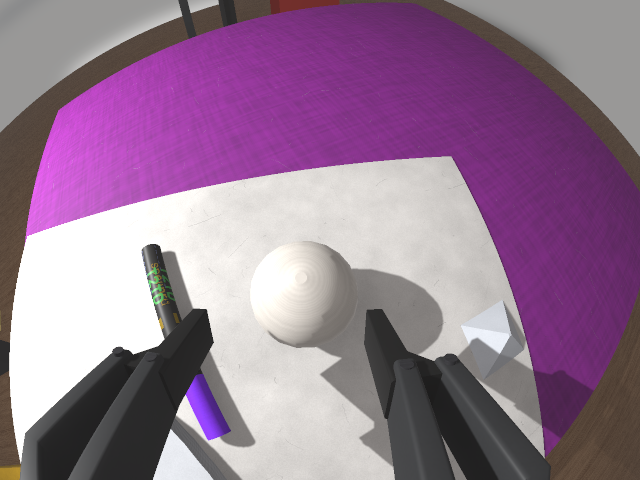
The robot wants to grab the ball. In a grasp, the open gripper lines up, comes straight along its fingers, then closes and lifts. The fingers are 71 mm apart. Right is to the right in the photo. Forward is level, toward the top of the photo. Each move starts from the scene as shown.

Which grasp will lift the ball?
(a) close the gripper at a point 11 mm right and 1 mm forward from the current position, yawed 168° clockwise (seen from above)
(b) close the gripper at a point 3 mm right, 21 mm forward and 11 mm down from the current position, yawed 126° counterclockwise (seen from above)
(b)

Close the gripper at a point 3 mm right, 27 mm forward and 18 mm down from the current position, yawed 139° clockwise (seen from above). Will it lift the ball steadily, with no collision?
Yes

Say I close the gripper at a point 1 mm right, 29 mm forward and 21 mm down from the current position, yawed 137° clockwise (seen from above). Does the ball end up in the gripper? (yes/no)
yes
